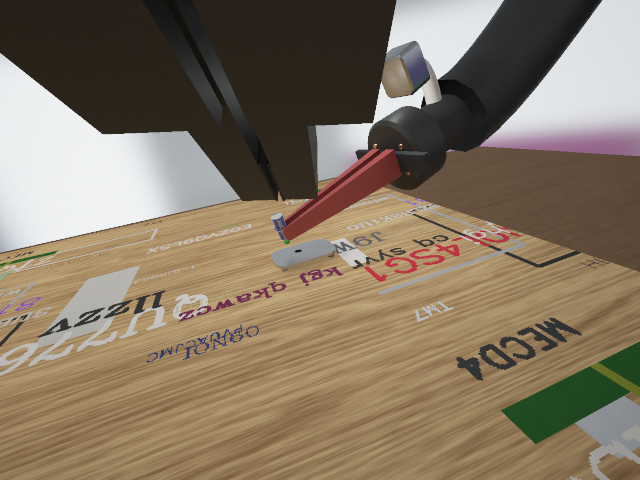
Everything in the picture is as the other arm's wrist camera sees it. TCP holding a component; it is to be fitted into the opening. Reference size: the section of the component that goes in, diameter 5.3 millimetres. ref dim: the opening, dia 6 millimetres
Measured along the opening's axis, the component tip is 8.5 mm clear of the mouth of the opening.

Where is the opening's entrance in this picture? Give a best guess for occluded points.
(298, 251)
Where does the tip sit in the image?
(287, 242)
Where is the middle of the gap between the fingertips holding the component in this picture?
(282, 234)
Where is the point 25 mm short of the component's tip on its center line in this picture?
(276, 217)
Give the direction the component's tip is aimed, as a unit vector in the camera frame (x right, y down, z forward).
[0.26, 0.79, 0.56]
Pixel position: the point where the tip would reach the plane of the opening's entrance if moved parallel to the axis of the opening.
(289, 251)
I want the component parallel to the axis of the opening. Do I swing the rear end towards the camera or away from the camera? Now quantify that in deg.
Away, 11.0 deg
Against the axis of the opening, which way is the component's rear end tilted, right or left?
Left
